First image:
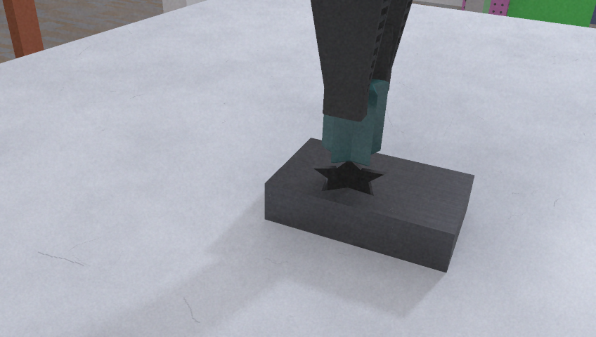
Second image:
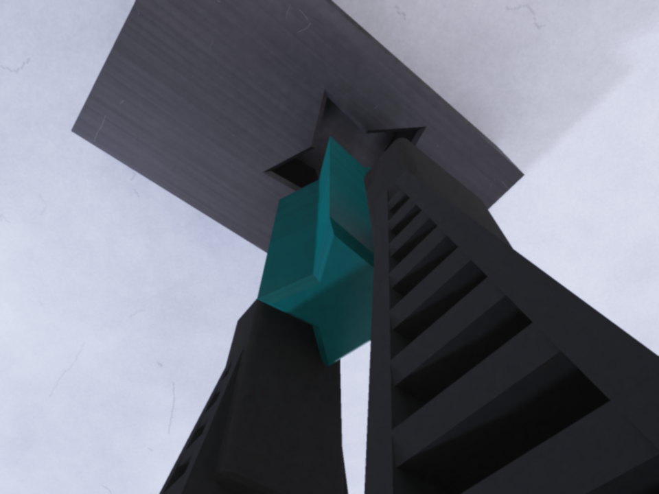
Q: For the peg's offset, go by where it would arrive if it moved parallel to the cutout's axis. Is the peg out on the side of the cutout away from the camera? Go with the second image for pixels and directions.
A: Yes
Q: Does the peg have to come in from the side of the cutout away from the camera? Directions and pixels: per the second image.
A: Yes
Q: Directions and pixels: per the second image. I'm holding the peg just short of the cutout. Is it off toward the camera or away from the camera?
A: It's off away from the camera.
